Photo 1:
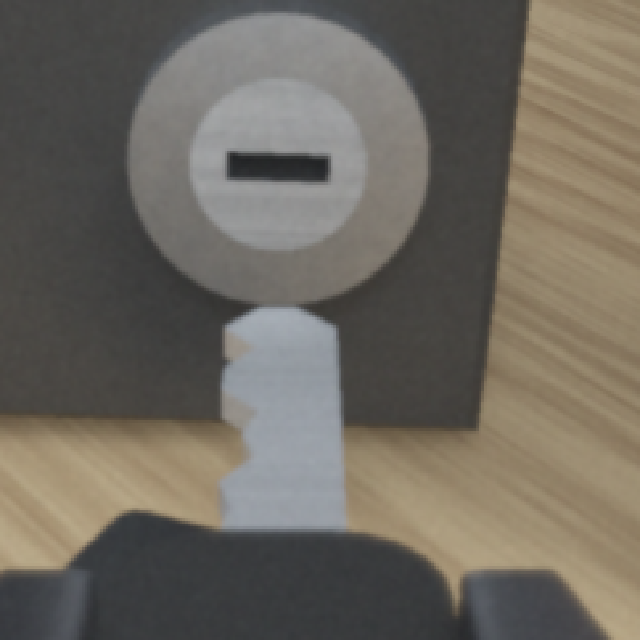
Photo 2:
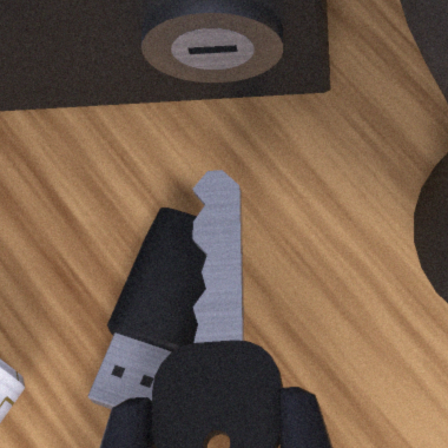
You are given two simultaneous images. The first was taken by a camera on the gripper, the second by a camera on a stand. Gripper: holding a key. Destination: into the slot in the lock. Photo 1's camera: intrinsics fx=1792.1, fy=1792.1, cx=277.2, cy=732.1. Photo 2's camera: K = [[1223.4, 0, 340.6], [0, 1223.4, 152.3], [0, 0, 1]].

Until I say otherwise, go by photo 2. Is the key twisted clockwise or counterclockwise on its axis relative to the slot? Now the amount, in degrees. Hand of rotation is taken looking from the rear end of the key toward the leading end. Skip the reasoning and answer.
2° counterclockwise
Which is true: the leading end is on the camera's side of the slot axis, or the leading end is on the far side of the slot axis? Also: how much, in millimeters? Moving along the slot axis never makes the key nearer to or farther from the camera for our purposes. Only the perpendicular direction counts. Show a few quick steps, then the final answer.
Photo 2: leading end at (215, 173), slot at (212, 49)
Photo 1: leading end at (277, 321), slot at (278, 167)
Let g be the gap along the axis, d the offset away from photo 2's camera, and s the offset to the right in photo 2
s ≈ 0.5 mm
In photo 2 it looks 20.2 mm out along the axis: 0.87 g + 0.49 d = 20.2
In photo 1 it looks 10.5 mm out along the axis: 0.38 g + 0.91 d + 0.14 s = 10.5
Solving: g = 21.9 mm, d = 2.3 mm
Answer: 2.3 mm to the far side
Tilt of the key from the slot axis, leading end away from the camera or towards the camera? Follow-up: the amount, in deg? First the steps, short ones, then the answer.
Leading end at (215, 173)
30 mm back along its center line: (217, 351)
If it were straight, that would be at (216, 351)
The difference has a component of 0.1 px towards the camera
At about 1.77 px/mm, that's 0.1 / 1.77 = 0.1 mm
Its rear end leans asin(0.1 / 30) = 0° that way
Answer: 0°
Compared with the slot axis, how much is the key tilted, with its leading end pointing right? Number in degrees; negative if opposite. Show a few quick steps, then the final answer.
Leading end at (215, 173)
30 mm back along its center line: (217, 351)
If it were straight, that would be at (216, 351)
The difference has a component of 1.5 px right
At about 6.53 px/mm, that's 1.5 / 6.53 = 0.2 mm
Its rear end leans asin(0.2 / 30) = 0° that way
Answer: 0
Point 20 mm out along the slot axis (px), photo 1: (276, 280)
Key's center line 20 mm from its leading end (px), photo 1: (277, 471)
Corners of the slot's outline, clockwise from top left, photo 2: (187, 47), (236, 44), (237, 51), (189, 54)
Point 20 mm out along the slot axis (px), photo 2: (212, 156)
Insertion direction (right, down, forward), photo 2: [-0.04, -0.91, 0.42]
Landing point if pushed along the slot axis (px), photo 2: (215, 55)
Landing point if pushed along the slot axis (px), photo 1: (279, 193)
